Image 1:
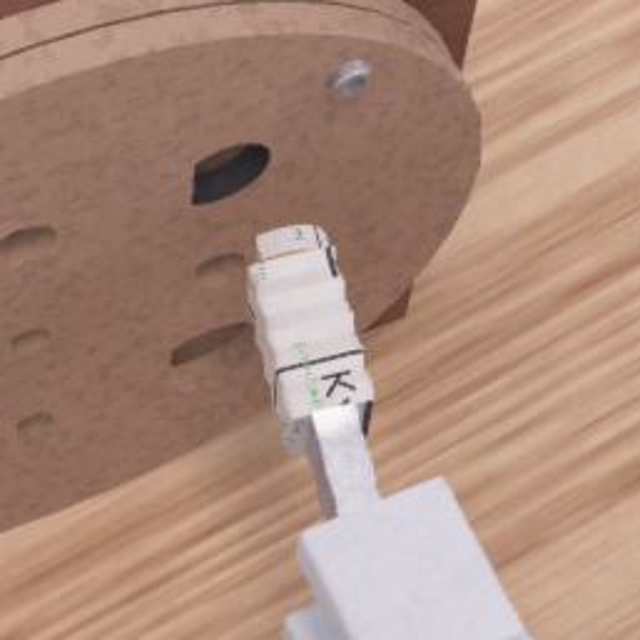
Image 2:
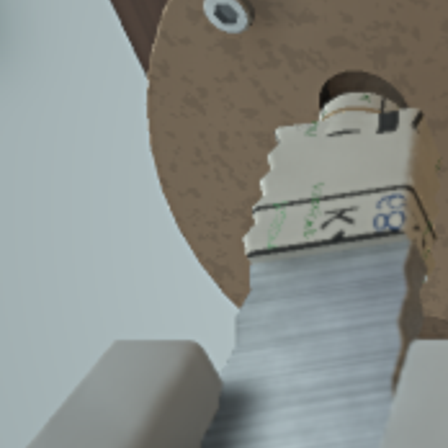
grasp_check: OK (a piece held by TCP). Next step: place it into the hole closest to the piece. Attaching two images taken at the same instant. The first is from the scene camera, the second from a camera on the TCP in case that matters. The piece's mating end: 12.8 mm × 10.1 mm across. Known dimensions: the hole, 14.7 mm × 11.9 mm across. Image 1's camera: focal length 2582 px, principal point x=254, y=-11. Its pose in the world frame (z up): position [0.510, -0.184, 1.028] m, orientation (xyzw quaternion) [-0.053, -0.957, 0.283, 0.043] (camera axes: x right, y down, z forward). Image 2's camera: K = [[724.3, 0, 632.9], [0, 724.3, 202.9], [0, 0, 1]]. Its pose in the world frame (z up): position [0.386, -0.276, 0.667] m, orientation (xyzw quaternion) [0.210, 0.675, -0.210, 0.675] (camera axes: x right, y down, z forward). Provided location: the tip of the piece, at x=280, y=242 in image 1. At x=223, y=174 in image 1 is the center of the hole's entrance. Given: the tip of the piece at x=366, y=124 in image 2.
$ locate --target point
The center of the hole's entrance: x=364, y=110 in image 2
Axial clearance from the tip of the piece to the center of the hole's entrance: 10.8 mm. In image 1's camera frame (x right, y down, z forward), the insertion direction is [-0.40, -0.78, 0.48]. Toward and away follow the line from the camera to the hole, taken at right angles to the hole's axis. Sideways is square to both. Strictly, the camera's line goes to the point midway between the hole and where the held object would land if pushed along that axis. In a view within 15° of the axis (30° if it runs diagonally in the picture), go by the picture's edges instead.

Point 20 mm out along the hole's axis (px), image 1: x=281, y=294
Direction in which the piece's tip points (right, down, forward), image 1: [-0.25, -0.88, 0.40]
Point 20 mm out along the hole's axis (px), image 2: x=324, y=183
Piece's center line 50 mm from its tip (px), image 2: x=311, y=442
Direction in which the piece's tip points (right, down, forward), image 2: [-0.13, -0.74, 0.66]
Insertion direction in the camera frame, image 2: [0.00, -0.63, 0.78]
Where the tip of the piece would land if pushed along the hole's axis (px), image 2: x=385, y=87
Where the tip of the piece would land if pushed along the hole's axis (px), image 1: x=249, y=179
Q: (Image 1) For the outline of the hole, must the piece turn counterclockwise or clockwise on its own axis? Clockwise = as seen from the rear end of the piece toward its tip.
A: Clockwise
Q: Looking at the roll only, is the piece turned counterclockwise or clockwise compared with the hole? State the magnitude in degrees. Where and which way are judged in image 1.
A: Counterclockwise, 5.2°
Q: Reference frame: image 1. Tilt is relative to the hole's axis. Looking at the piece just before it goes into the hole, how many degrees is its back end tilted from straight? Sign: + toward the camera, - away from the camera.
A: -5.0°
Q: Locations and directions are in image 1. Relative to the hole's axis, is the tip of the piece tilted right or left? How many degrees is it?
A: Right, 10.6°
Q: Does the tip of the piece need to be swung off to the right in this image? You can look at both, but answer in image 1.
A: No.
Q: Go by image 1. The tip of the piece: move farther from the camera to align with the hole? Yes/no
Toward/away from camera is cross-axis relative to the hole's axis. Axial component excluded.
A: No
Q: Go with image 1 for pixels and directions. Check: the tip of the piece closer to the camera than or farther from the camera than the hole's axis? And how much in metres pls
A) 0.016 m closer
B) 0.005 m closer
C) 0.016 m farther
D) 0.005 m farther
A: D
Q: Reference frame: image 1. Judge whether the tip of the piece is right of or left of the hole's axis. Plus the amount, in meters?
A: Right, 0.003 m
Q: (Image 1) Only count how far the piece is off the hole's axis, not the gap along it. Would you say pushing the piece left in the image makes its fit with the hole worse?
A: No
